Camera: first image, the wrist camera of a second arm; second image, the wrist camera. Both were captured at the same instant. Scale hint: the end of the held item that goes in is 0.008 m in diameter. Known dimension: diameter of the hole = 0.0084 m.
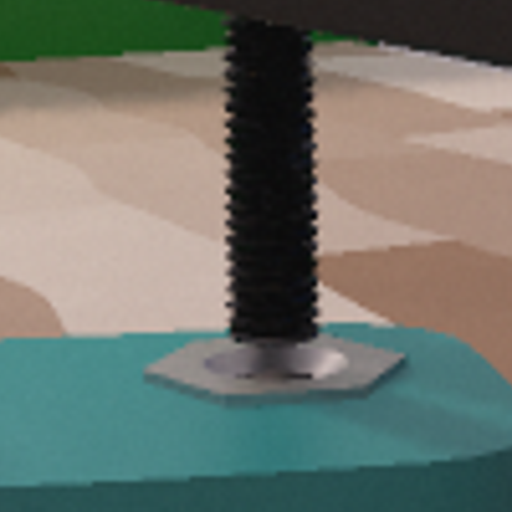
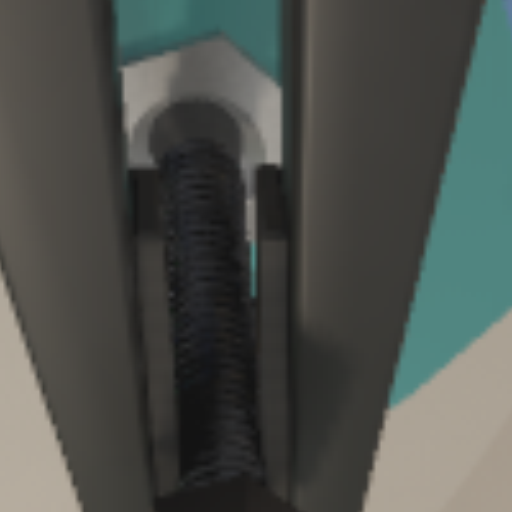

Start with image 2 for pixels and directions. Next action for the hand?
It's lined up and straight, so push it straight in.
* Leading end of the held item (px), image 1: (273, 336)
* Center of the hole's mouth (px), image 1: (275, 362)
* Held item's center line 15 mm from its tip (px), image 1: (270, 158)
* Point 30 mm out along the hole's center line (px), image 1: (269, 3)
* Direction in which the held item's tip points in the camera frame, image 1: [0.03, 1.00, 0.08]
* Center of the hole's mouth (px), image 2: (197, 158)
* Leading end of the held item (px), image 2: (199, 177)
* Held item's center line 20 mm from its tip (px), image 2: (211, 344)
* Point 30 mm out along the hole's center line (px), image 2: (215, 412)
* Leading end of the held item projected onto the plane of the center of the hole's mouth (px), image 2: (198, 159)
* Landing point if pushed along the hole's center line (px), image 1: (274, 362)
